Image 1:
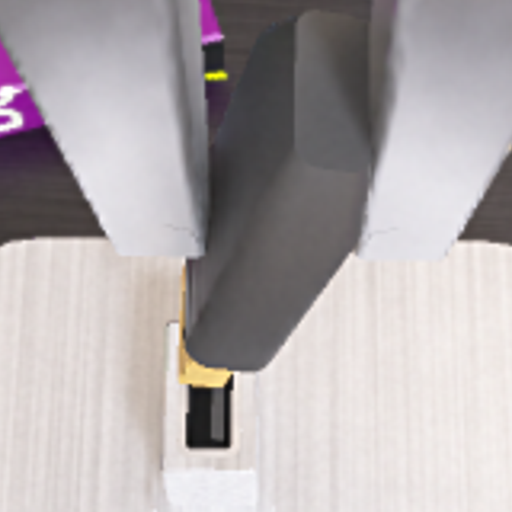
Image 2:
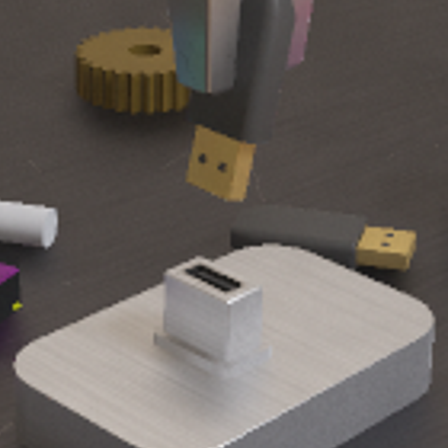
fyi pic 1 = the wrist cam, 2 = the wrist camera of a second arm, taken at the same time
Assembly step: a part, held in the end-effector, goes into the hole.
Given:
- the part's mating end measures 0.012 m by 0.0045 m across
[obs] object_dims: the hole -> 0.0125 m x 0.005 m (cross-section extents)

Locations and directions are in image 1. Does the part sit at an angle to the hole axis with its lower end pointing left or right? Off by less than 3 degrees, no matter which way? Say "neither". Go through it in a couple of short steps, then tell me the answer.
Lower end at (201, 328)
30 mm back along its center line: (284, 179)
If it were straight, that would be at (183, 169)
The difference has a component of 100.0 px right
At about 13.28 px/mm, that's 100.0 / 13.28 = 7.5 mm
Its tail end leans asin(7.5 / 30) = 14° that way, so its lower end points left
Answer: Left
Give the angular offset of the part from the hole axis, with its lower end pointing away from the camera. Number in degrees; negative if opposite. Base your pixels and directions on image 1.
2
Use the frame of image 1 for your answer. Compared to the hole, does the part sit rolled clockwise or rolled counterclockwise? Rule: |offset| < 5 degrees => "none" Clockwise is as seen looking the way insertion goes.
none
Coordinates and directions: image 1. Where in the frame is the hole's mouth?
(209, 395)
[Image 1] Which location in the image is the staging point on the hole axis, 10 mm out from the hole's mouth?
(205, 361)
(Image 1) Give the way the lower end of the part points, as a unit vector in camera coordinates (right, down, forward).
[-0.25, 0.29, 0.92]
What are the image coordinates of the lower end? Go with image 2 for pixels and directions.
(214, 190)
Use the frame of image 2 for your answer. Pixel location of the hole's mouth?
(213, 278)
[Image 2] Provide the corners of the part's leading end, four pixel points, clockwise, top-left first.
(184, 181), (201, 180), (244, 200), (228, 201)
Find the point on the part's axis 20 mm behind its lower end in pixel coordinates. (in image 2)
(235, 90)
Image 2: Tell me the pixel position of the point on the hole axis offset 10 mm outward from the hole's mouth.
(213, 231)
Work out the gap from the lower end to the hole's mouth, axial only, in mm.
18.7
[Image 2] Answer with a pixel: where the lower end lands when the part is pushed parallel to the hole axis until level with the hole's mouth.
(213, 278)
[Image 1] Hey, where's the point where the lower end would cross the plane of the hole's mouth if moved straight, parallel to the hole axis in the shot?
(209, 395)
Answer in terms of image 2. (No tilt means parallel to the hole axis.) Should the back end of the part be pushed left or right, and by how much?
Left, 11°
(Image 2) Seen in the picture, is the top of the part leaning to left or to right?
right
